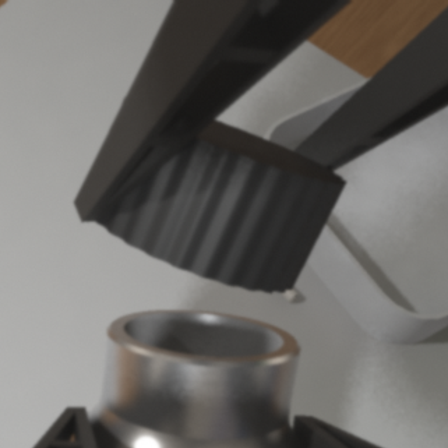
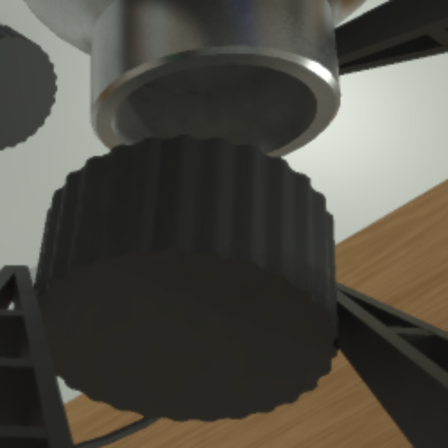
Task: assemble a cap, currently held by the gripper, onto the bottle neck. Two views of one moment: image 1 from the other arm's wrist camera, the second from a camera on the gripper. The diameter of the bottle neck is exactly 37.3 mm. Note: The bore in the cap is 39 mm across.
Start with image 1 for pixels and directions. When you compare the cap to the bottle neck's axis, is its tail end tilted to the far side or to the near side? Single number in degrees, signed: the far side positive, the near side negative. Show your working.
If it were straight, the cap would be seen about 81° from end-on
It's seen about 77° from end-on
Its tail end leans 81 - 77 = 4° to the near side, so its leading end points to the far side
Answer: -4

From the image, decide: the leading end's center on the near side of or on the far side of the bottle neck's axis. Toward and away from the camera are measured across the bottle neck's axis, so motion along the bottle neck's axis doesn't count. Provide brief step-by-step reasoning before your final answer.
Image 1: leading end at (189, 242), bottle neck at (202, 333)
Image 2: leading end at (185, 235), bottle neck at (212, 119)
Let g be the gap along the axis, d the offset away from image 1's camera, and s the offset to the right in image 1
s ≈ -4.5 mm
In image 1 it looks 17.5 mm out along the axis: 0.96 g + 0.26 d = 17.5
In image 2 it looks -5.1 mm across the axis (right is positive): -0.89 d - 0.45 s = -5.1
Solving: g = 16.1 mm, d = 8.0 mm
Answer: Far side

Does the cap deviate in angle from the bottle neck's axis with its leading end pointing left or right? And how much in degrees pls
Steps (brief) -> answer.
Leading end at (189, 242)
20 mm back along its center line: (232, 142)
If it were straight, that would be at (201, 135)
The difference has a component of 31.7 px right
At about 5.45 px/mm, that's 31.7 / 5.45 = 5.8 mm
Its tail end leans asin(5.8 / 20) = 17° that way, so its leading end points left
Answer: 17° left
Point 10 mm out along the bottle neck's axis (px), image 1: (208, 282)
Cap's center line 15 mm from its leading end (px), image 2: (179, 312)
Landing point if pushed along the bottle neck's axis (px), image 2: (181, 145)
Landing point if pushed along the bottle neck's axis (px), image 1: (180, 320)

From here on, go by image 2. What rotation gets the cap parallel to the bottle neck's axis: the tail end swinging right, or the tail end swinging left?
Right
